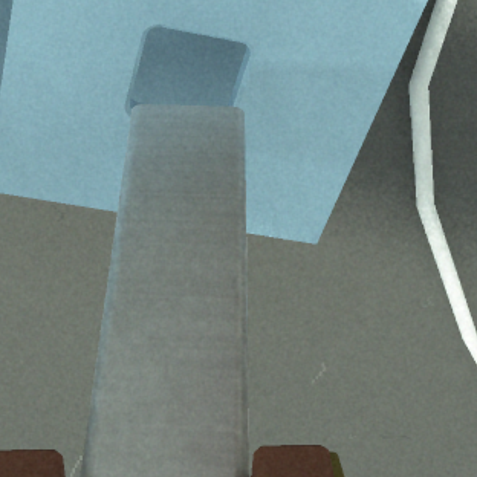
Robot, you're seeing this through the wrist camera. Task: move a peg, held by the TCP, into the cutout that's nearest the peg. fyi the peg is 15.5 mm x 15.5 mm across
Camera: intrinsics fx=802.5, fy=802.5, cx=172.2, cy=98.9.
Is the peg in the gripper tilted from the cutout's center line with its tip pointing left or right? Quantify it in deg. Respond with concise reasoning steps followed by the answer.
Tip at x=188, y=145
30 mm back along its center line: x=176, y=333
If it were straight, that would be at x=198, y=310
The difference has a component of 23.8 px left
At about 8.95 px/mm, that's 23.8 / 8.95 = 2.7 mm
Its tail end leans asin(2.7 / 30) = 5° that way, so its tip points right
=> Right, 5°
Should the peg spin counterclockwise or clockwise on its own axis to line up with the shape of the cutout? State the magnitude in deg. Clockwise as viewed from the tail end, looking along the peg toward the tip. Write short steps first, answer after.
Across its tip, its midline runs from x=133, y=144 to x=242, y=147
Matched to the cutout, that would run from x=134, y=134 to x=240, y=156
So it's rolled about 14° counterclockwise
=> Clockwise, 14°
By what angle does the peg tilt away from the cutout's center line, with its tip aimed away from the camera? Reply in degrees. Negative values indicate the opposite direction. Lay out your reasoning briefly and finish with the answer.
If it were straight, the peg would be seen about 37° from end-on
It's seen about 45° from end-on
Its tail end leans 45 - 37 = 8° away from the camera, so its tip points toward the camera
=> -8
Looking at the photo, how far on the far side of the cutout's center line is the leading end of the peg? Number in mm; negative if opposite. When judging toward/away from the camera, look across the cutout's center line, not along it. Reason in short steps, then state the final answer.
Tip at x=188, y=145, cutout at x=188, y=81
Gap along the axis ≈ 12.6 mm
Pushed straight in, it lands at x=184, y=96
Its miss has a component of 14.3 px away from the camera
Scale that way ≈ 5.46 px/mm
Offset = 14.3 / 5.46 = 2.6 mm
=> 2.6
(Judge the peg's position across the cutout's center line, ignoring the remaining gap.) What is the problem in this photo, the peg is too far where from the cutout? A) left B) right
A
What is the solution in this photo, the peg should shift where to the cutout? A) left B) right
B
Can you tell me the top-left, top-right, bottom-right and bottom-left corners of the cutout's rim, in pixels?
x=149, y=26, x=253, y=47, x=225, y=132, x=127, y=114
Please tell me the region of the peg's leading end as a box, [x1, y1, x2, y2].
[130, 103, 245, 184]
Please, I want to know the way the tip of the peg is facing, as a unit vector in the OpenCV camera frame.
[0.06, -0.67, 0.74]
